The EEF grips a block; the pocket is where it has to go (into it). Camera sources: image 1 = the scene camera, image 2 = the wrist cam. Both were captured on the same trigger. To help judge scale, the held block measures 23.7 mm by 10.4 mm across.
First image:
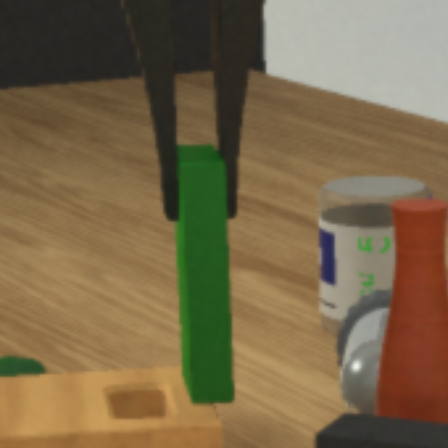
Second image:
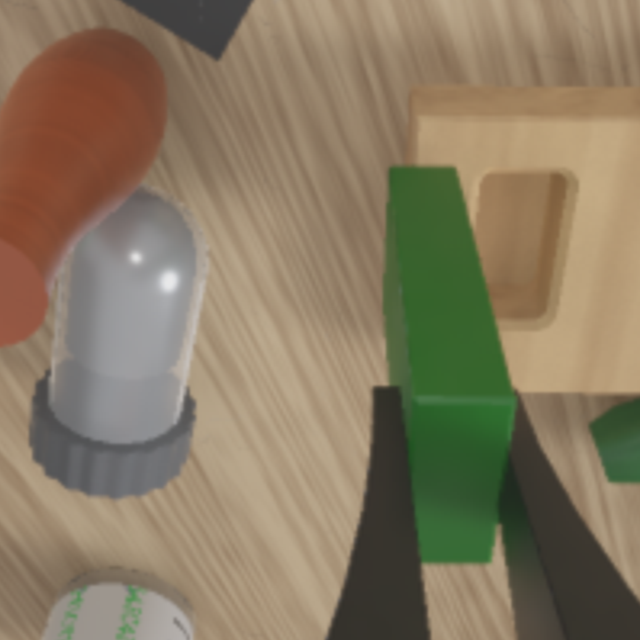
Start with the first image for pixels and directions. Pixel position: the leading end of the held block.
(208, 390)
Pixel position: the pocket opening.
(140, 400)
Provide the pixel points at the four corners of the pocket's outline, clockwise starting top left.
(108, 386), (163, 383), (173, 414), (115, 418)
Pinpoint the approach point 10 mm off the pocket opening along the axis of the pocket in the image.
(137, 361)
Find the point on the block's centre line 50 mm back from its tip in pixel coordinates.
(199, 190)
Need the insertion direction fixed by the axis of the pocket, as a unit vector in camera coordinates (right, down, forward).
[-0.01, 0.94, 0.35]
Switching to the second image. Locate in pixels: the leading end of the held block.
(417, 235)
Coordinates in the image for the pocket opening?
(516, 253)
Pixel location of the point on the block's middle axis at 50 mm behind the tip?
(447, 435)
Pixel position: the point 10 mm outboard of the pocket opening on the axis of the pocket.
(526, 284)
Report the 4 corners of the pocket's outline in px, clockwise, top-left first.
(482, 175), (571, 176), (546, 324), (466, 323)
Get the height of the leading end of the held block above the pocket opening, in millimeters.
2.9 mm
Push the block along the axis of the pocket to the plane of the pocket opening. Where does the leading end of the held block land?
(416, 227)
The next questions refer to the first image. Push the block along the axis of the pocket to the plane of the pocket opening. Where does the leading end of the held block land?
(208, 401)
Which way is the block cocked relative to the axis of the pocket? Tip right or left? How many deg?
0 deg
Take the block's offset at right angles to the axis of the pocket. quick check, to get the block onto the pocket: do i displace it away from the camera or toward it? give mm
away from the camera, 3.2 mm
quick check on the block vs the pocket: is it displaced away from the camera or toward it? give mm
toward the camera, 3.2 mm
